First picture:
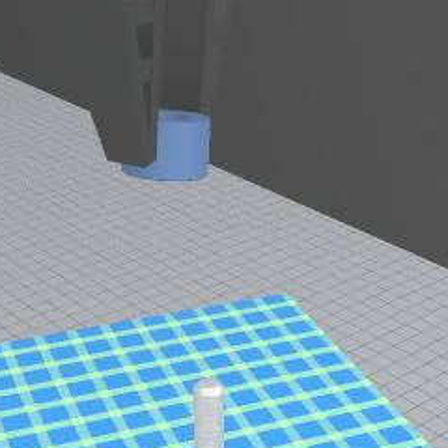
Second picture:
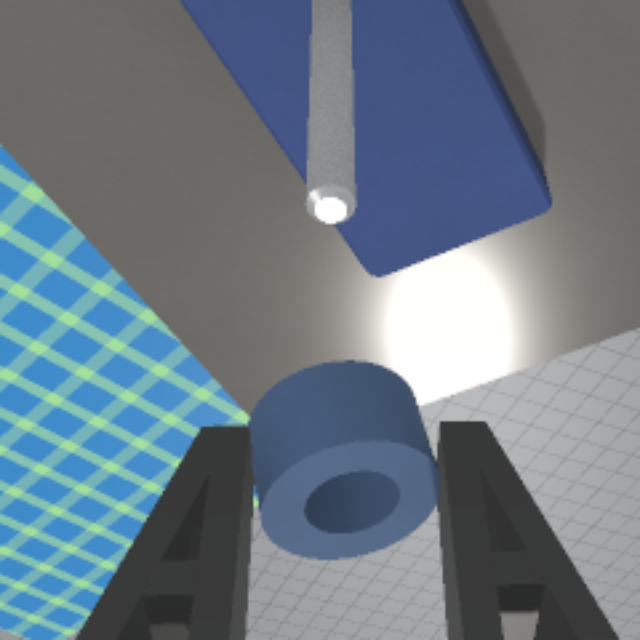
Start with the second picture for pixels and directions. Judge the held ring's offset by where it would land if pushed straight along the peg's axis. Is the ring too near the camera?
Yes
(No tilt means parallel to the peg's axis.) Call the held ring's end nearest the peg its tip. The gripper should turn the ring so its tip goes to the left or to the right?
So the tip goes to the right.
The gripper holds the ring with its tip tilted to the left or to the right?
The tip is tilted to the left.
